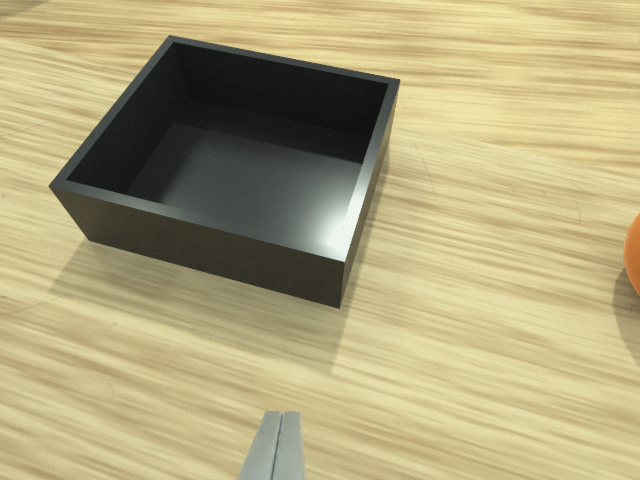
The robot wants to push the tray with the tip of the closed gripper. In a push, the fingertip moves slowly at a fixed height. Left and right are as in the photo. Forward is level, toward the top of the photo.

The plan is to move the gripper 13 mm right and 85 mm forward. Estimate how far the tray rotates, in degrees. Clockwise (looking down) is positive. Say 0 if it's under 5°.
-26

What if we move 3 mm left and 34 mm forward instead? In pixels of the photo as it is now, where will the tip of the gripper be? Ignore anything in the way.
[278, 318]
